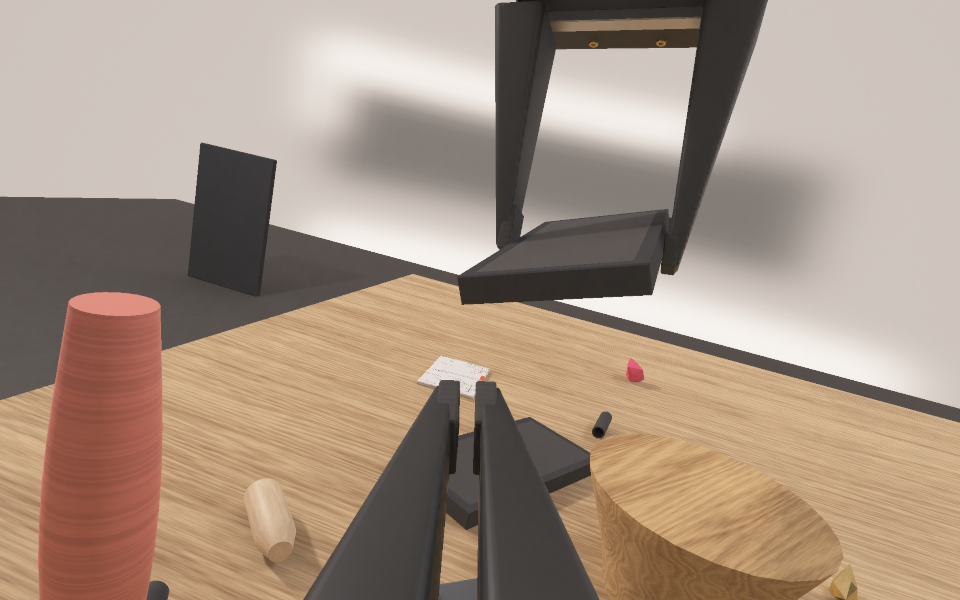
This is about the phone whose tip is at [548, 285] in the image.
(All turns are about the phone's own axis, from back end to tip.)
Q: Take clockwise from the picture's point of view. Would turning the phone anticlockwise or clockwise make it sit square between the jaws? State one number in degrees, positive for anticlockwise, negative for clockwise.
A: -11

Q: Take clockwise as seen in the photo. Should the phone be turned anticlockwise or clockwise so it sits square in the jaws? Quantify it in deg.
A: 11° clockwise
